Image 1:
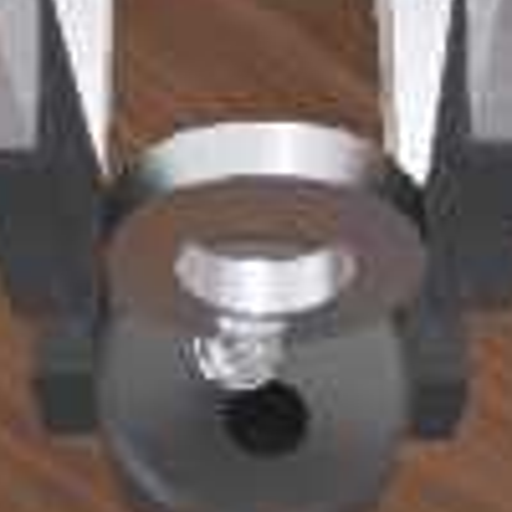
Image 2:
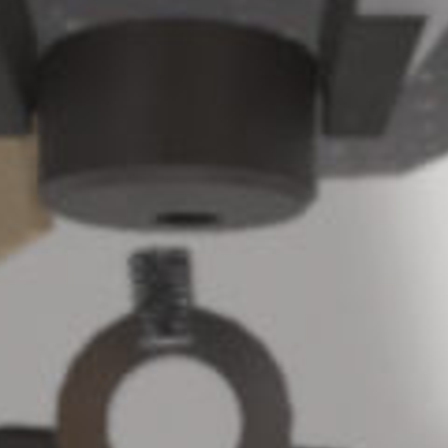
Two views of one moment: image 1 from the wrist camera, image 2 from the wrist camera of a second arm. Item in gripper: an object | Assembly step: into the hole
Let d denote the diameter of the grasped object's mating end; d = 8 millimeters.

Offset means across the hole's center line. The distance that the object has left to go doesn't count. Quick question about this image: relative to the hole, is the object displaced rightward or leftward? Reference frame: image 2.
It's displaced leftward.
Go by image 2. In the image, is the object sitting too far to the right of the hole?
No
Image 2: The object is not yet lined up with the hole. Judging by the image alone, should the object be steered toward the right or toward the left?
Toward the right
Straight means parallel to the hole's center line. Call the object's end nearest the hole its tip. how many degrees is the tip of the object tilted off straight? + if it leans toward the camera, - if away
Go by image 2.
-3°
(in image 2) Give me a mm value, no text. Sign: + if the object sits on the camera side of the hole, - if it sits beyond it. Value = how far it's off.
4.4
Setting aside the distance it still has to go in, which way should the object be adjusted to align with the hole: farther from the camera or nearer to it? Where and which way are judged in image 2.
Farther
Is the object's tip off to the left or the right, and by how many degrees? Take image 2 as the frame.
The left, 5°
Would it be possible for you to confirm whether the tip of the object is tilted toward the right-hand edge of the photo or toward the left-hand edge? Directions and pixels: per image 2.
It is tilted toward the left-hand edge.
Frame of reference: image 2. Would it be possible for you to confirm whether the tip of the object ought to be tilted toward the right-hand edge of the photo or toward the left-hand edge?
It ought to be tilted toward the right-hand edge.
